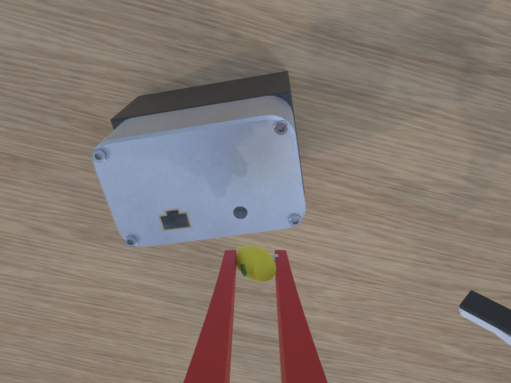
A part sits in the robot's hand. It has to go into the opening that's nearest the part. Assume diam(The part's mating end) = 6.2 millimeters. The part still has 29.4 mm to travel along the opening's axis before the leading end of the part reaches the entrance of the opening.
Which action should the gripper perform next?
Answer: Swing the part's tail end 16° left and 28° away from the camera, pivoting on its leading end. Shift the part 2 mm left and 1 mm toward the camera. Then push it straight in.
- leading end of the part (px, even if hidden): (240, 253)
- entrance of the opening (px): (240, 213)
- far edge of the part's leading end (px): (240, 259)
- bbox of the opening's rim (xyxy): [233, 206, 247, 219]
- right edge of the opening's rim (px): (247, 214)
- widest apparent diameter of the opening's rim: 14 px
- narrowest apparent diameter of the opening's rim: 12 px
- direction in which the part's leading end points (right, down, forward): [-0.30, -0.03, 0.95]
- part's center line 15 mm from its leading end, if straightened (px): (237, 278)
